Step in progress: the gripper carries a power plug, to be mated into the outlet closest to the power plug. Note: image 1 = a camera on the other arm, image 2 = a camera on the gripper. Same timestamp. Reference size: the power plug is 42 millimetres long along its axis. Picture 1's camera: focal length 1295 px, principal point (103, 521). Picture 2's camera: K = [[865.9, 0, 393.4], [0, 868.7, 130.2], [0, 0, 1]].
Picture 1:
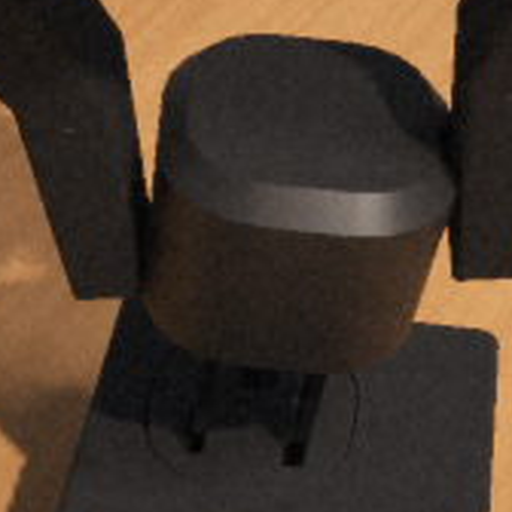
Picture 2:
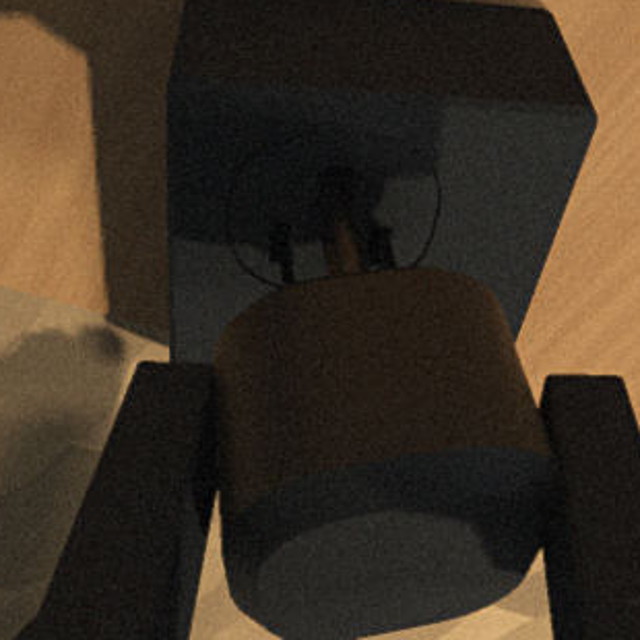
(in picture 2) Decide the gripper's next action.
Tilt the power plug's rear end 6° to the left, pivoting on its tip. Twist it 7° clockwise, as seen from its rear end. Then guide it straight in.
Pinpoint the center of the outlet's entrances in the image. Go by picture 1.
(251, 405)
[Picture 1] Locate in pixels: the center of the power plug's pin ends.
(252, 390)
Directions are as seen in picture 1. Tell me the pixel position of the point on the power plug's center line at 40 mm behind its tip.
(308, 127)
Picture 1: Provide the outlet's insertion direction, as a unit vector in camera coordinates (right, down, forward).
[0.05, 0.61, 0.79]
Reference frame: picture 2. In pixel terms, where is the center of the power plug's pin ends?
(334, 233)
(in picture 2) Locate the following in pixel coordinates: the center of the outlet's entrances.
(333, 219)
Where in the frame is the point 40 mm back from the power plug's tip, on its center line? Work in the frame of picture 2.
(396, 551)
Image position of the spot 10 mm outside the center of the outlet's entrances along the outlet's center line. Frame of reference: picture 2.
(336, 278)
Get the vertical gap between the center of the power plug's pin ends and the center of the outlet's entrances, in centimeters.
0.27 cm
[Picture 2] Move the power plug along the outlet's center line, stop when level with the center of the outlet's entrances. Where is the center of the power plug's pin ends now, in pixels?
(334, 218)
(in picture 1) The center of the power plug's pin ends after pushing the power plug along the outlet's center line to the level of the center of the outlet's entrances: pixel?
(251, 404)
